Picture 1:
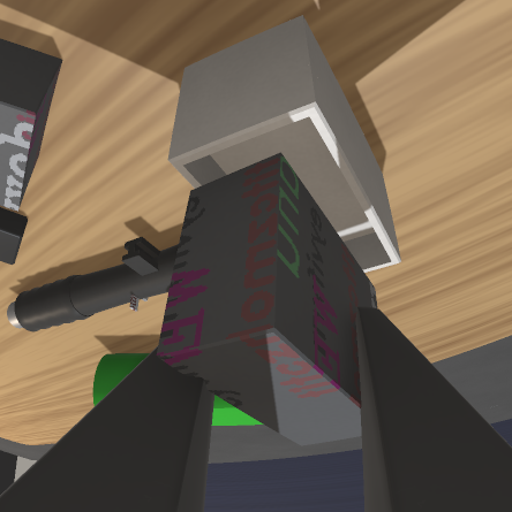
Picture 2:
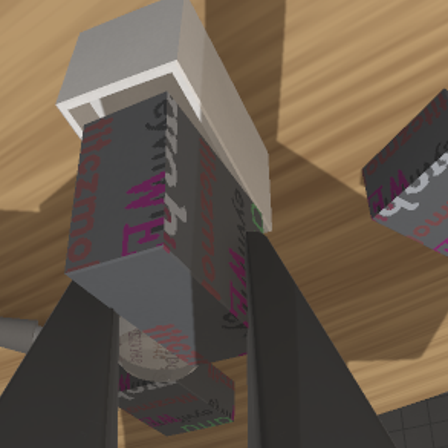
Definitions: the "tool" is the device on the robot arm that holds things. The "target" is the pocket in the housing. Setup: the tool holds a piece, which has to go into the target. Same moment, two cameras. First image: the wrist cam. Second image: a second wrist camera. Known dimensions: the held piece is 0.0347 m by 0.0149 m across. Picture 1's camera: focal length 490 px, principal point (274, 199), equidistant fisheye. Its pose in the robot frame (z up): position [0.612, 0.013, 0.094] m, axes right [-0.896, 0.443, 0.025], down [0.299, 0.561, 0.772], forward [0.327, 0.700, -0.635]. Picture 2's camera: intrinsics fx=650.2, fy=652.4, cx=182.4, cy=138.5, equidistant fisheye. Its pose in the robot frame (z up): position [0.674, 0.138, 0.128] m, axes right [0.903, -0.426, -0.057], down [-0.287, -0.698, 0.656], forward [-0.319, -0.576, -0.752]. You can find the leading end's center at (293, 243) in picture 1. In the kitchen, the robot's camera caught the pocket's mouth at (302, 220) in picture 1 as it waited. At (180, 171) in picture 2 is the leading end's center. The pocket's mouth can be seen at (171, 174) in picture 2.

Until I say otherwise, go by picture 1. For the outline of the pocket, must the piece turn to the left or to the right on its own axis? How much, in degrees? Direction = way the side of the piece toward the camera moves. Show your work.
Across its leading end, its midline runs from (253, 257) to (335, 229)
Matched to the pocket, that would run from (251, 255) to (336, 230)
So it's rolled about 3° to the left
So: 3° right
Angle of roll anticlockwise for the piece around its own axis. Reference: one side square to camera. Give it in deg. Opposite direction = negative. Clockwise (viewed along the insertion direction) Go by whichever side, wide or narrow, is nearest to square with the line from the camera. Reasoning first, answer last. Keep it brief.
Across its leading end, its midline runs from (253, 257) to (335, 229)
Square to the camera, that would run from (246, 243) to (339, 244)
So it's rolled about 28° anticlockwise
So: 28
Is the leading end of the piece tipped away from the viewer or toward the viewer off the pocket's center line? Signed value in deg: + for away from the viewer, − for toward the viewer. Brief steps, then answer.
If it were straight, the piece would be seen about 56° from end-on
It's seen about 49° from end-on
Its back end leans 56 - 49 = 7° toward the viewer, so its leading end points away from the viewer
So: 7
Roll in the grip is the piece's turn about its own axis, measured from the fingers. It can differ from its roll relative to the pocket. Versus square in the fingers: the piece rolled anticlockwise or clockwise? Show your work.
Across its leading end, its midline runs from (253, 257) to (335, 229)
Square in the fingers, that would run from (246, 243) to (339, 244)
So it's rolled about 29° anticlockwise
So: anticlockwise
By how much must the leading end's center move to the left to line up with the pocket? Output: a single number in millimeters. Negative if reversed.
-1.8
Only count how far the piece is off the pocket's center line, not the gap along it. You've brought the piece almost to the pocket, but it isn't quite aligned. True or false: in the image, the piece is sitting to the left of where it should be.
True
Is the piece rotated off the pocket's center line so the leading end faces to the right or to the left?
right
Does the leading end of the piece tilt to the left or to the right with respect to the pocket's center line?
right
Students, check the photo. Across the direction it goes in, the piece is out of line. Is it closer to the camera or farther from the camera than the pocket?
Farther
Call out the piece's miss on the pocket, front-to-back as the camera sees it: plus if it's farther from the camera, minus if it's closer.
+2.9 mm
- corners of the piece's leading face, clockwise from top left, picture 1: (190, 189), (281, 150), (375, 287), (301, 308)
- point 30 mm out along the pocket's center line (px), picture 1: (315, 409)
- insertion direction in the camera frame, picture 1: [-0.03, -0.77, 0.64]
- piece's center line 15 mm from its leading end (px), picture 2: (179, 247)
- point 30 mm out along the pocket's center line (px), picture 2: (157, 321)
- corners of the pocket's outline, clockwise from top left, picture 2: (67, 110), (171, 72), (261, 229), (171, 252)
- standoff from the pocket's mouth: 2.3 mm
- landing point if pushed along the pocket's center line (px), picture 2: (180, 162)
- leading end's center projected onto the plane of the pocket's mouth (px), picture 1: (292, 232)
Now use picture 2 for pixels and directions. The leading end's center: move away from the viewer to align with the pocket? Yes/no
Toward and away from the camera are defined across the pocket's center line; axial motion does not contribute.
yes
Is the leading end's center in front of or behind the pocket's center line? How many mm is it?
3.1 mm in front
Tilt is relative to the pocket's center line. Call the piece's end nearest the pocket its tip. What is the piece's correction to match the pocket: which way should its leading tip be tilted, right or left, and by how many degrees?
Right, 4 degrees
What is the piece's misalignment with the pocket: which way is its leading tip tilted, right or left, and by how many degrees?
Left, 4 degrees
